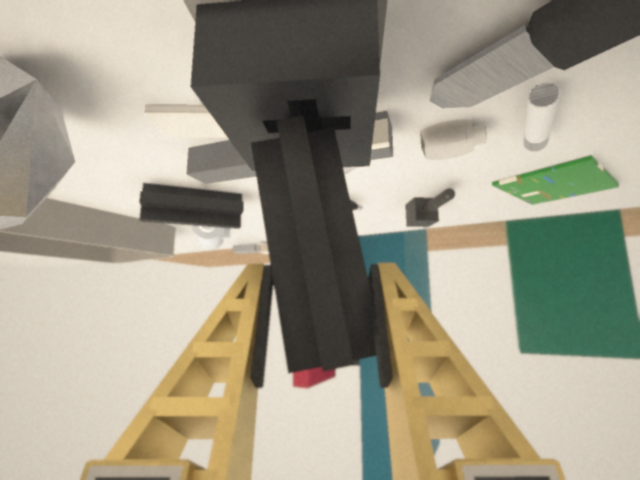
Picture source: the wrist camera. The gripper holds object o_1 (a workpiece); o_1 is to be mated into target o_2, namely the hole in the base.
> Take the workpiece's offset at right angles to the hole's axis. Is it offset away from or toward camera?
Away
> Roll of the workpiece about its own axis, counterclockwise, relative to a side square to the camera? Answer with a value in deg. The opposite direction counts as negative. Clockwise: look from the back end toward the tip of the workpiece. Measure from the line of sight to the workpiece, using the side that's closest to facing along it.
-1
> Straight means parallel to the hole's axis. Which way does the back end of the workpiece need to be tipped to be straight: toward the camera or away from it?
The back end needs to be tipped away from the camera.
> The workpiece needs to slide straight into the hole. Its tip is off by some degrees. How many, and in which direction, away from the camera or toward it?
3 degrees, away from the camera.
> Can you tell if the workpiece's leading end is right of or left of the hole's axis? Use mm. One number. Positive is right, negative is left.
-4.3
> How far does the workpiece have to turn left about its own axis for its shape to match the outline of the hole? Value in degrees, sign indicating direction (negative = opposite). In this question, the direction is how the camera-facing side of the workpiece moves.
5
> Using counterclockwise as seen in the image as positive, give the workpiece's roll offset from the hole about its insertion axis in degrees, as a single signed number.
-5
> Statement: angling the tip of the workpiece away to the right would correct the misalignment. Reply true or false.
true
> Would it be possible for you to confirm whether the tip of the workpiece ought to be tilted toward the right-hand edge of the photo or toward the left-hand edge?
It ought to be tilted toward the right-hand edge.
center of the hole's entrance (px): (307, 125)
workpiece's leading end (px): (293, 141)
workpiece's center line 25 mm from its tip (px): (307, 214)
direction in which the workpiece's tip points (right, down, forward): [-0.19, -0.96, 0.23]
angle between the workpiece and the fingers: 29°
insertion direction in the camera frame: [0.00, -0.98, 0.19]
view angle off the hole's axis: 61°
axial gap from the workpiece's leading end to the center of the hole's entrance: 2.9 mm
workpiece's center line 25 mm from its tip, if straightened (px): (292, 217)
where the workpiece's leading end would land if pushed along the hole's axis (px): (293, 132)
